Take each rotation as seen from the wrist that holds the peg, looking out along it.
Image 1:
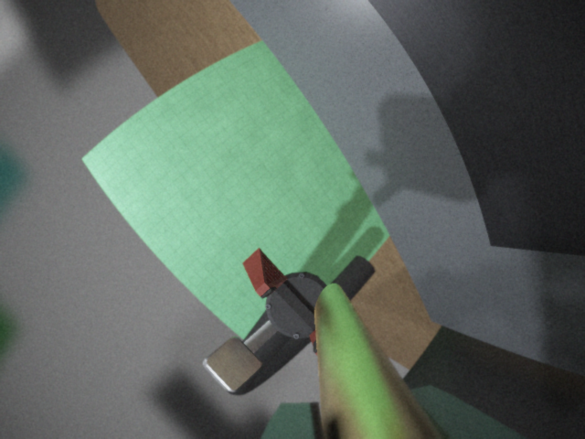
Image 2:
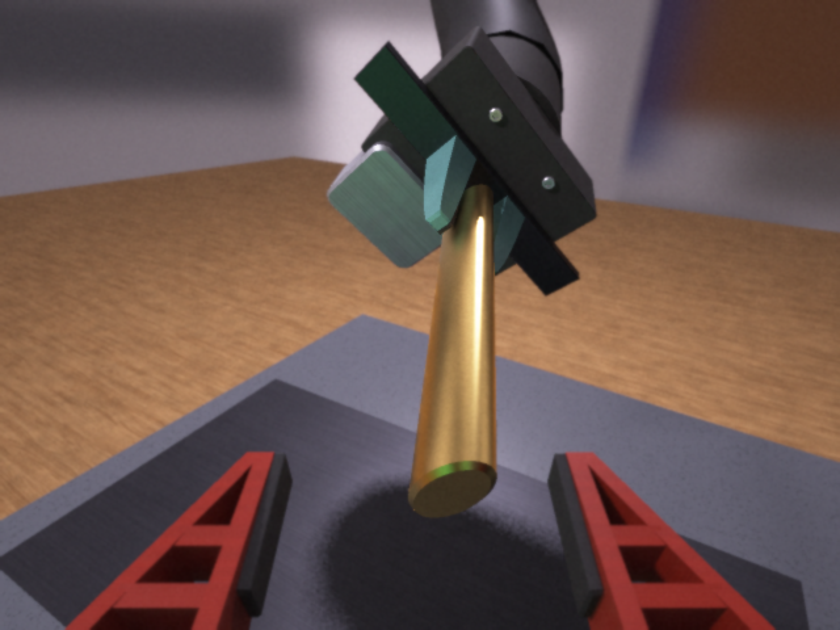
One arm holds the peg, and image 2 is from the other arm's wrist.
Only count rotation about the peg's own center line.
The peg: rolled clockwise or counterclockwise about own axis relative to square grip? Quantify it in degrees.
Clockwise, 17°
